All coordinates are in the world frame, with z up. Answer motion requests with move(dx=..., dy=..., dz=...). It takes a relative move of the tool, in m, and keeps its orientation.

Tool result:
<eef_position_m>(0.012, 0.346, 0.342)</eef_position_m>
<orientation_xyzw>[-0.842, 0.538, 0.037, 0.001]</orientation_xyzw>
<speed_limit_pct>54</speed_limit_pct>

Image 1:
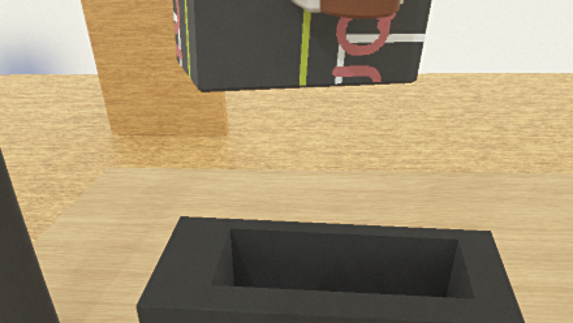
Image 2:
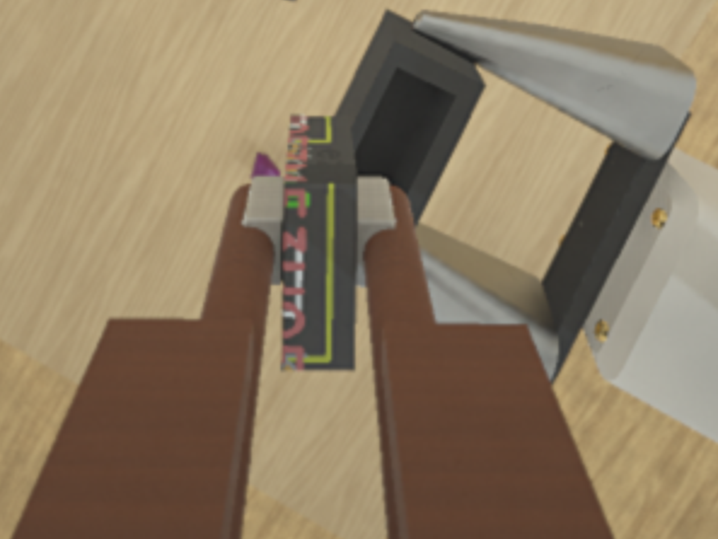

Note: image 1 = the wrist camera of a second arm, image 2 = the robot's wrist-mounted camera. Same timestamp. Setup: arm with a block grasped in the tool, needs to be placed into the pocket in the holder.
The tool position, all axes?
(0.012, 0.346, 0.342)

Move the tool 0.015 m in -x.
move(dx=-0.015, dy=0.000, dz=0.000)

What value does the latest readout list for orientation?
[-0.842, 0.538, 0.037, 0.001]
